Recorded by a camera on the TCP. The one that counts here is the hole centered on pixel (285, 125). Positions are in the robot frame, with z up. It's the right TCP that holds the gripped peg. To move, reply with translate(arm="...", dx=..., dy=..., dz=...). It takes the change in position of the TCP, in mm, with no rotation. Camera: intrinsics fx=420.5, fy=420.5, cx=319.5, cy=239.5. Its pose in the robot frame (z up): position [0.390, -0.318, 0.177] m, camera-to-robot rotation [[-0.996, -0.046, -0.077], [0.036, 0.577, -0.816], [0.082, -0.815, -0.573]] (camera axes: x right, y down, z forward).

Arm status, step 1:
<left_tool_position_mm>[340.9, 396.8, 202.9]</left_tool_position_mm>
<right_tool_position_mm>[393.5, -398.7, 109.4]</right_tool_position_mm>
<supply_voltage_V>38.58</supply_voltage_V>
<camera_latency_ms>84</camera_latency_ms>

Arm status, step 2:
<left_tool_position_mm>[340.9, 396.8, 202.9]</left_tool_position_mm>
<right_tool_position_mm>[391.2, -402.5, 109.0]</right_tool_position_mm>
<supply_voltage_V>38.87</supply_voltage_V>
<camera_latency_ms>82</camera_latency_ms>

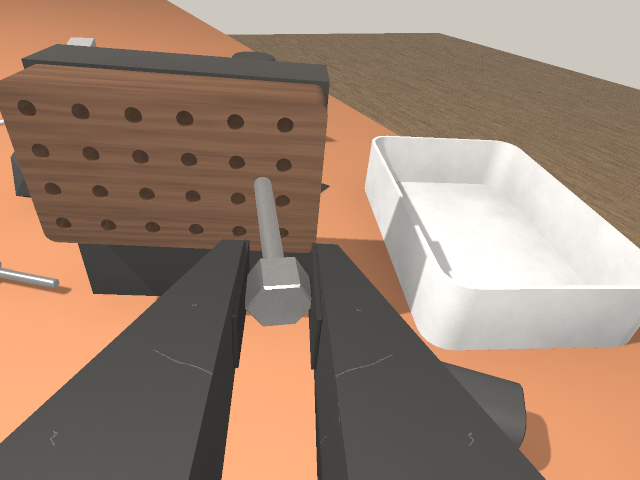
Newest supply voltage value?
38.87 V

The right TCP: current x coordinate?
391.2 mm
